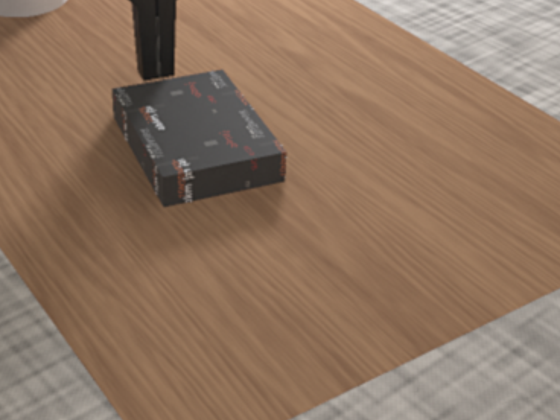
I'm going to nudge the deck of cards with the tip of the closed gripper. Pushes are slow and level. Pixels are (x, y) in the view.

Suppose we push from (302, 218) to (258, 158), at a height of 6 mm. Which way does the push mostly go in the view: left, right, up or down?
up

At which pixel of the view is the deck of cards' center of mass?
(195, 133)

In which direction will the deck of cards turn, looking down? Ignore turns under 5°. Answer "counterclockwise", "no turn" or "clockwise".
counterclockwise
